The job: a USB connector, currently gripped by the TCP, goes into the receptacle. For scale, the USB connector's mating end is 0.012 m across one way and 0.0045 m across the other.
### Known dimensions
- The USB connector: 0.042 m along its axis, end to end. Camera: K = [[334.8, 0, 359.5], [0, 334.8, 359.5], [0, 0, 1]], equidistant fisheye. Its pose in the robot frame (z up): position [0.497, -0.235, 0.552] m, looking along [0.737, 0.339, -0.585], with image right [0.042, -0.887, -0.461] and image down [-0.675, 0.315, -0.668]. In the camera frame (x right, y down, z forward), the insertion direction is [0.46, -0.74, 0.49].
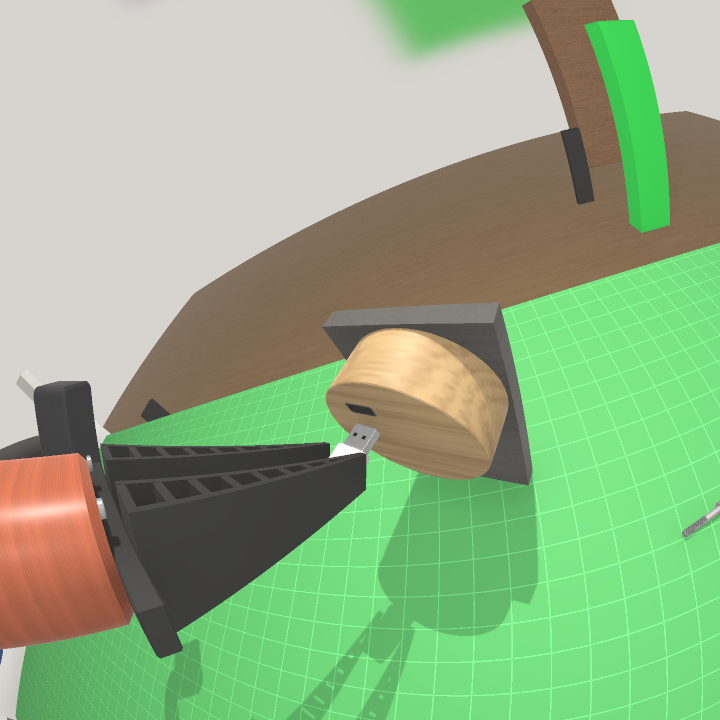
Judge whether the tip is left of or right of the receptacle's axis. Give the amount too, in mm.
right, 7.0 mm
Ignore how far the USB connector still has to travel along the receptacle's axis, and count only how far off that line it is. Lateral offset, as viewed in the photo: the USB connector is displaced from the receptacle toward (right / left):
Right
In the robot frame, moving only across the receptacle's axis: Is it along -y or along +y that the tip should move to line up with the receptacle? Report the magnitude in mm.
+y, 0.7 mm
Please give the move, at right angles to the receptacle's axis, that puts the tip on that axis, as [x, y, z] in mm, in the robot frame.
[0.4, 0.7, 9.7]
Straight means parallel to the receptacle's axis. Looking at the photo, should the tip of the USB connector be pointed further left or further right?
It should be pointed further left.
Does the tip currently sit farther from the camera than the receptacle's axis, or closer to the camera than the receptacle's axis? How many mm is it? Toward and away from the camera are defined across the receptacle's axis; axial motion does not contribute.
farther, 6.8 mm
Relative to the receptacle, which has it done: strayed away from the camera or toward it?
away
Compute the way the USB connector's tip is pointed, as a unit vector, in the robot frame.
[0.84, -0.55, 0.00]
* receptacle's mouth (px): (360, 409)
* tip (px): (368, 428)
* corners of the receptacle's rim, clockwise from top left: (346, 404), (369, 408), (374, 415), (352, 411)
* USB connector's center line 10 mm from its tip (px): (356, 446)
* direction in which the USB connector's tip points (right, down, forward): [0.52, -0.74, 0.43]
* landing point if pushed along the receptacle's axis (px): (371, 422)
